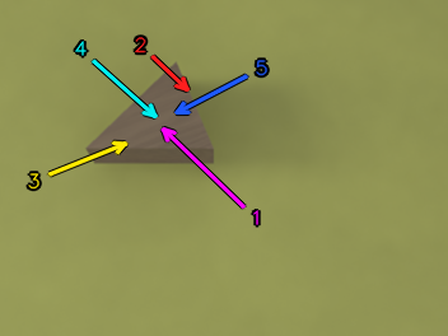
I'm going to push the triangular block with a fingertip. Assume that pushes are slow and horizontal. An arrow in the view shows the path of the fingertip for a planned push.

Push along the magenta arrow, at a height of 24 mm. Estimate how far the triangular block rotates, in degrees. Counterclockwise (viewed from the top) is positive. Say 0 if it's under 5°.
32
